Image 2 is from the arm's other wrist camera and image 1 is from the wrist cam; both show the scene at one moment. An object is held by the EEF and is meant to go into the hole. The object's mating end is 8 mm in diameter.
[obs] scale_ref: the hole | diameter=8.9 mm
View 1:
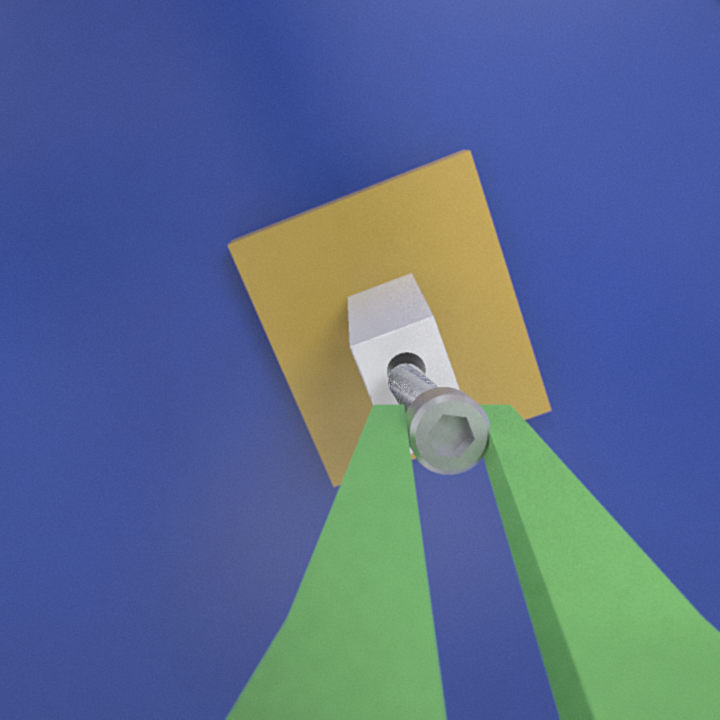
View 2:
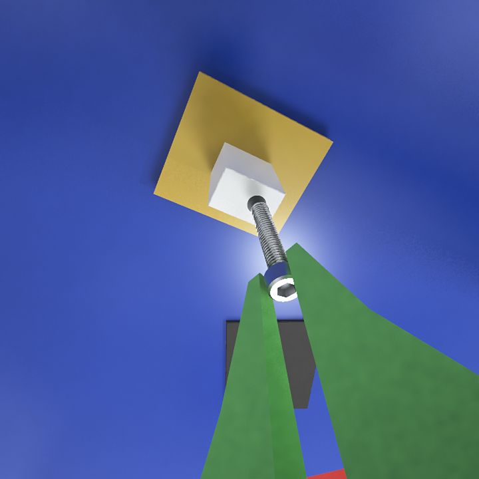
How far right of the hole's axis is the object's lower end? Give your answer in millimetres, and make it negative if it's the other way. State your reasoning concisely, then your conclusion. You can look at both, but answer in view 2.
Tip at [259, 209], hole at [256, 204]
Gap along the axis ≈ 6.7 mm
Pushed straight in, it lands at [258, 203]
Its miss has a component of 1.5 px right
Scale that way ≈ 2.18 px/mm
Offset = 1.5 / 2.18 = 0.7 mm
So: 0.7
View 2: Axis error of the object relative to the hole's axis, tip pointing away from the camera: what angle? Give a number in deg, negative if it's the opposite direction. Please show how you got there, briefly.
If it were straight, the object would be seen about 24° from end-on
It's seen about 35° from end-on
Its back end leans 35 - 24 = 11° farther from the camera, so its tip points closer to the camera
So: -11
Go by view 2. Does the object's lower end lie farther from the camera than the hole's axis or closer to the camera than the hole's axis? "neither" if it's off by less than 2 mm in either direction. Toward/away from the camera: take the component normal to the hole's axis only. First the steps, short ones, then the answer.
View 2: tip at [259, 209], hole at [256, 204]
View 1: tip at [405, 380], hole at [406, 370]
Let g be the gap along the axis, d the offset away from view 2's camera, and s the offset to the right in view 2
s ≈ 0.7 mm
In view 2 it looks 2.3 mm out along the axis: 0.4 g + 0.92 d - 0.01 s = 2.3
In view 1 it looks 2.1 mm out along the axis: 0.34 g - 0.67 d - 0.67 s = 2.1
Solving: g = 6.7 mm, d = -0.4 mm
So: neither
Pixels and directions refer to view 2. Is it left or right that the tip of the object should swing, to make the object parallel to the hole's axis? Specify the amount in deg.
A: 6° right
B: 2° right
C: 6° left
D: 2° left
B
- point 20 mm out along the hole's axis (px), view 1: [415, 403]
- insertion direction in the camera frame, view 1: [-0.03, -0.31, 0.95]
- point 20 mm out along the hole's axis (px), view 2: [261, 223]
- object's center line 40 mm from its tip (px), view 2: [280, 271]
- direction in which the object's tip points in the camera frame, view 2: [-0.13, -0.61, 0.78]
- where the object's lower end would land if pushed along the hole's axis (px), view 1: [402, 370]
